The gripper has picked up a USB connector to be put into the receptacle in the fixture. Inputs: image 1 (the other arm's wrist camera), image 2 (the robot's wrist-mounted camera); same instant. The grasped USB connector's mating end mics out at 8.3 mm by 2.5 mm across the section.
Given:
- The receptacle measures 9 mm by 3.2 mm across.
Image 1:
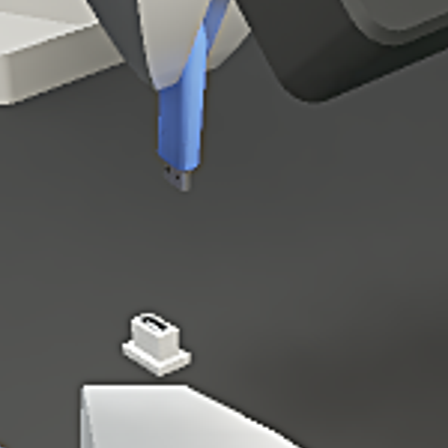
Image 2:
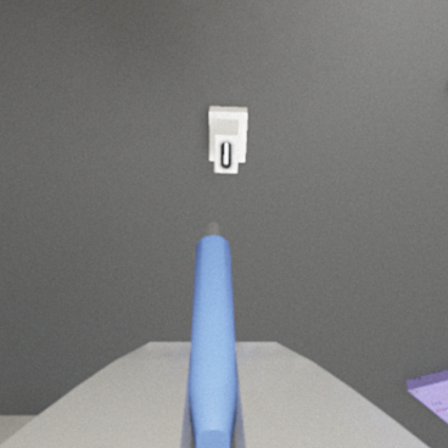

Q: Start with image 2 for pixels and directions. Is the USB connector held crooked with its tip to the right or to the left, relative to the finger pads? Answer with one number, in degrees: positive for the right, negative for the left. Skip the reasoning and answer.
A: 0
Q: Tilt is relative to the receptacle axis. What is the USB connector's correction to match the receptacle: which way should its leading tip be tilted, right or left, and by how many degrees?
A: Right, 3 degrees
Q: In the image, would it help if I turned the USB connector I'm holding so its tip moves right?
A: Yes
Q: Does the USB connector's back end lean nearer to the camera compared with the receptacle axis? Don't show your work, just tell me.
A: yes
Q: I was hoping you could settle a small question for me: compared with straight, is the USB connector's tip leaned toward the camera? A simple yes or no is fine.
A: No
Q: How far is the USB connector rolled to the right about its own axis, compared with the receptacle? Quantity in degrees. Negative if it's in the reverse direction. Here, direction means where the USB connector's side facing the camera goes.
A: 0
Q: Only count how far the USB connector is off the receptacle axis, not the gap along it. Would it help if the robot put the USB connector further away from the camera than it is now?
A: Yes
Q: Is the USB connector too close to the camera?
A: Yes.
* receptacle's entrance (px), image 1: [154, 323]
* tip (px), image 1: [176, 182]
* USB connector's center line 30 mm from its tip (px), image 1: [182, 74]
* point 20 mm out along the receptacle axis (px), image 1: [149, 255]
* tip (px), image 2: [213, 240]
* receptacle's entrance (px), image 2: [226, 155]
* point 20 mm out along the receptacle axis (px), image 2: [221, 205]
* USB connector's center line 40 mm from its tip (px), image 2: [213, 409]
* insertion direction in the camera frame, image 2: [0.08, -0.79, 0.60]
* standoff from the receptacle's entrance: 43.9 mm
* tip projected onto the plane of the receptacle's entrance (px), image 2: [226, 113]
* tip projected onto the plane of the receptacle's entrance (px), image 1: [184, 341]
